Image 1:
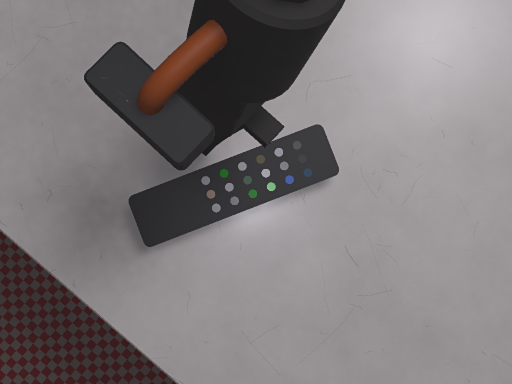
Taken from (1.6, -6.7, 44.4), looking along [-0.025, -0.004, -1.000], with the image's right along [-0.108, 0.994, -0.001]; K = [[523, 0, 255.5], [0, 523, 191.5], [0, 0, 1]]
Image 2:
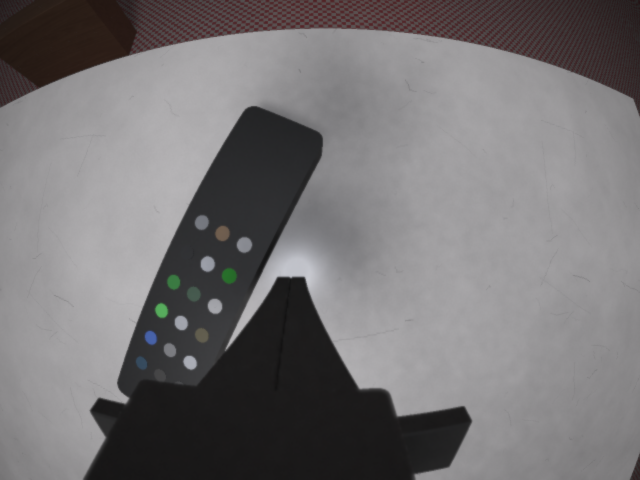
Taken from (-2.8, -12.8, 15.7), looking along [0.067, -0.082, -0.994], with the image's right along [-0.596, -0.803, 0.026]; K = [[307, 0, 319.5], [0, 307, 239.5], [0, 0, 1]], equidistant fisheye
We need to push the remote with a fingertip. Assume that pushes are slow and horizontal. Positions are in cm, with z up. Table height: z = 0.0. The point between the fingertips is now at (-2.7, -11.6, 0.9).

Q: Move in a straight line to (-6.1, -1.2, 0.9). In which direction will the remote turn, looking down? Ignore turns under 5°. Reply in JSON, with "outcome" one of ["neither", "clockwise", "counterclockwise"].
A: {"outcome": "neither"}

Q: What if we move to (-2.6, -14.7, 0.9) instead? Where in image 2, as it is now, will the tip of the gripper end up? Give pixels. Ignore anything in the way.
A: (341, 243)

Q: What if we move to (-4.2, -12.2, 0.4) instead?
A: (318, 300)
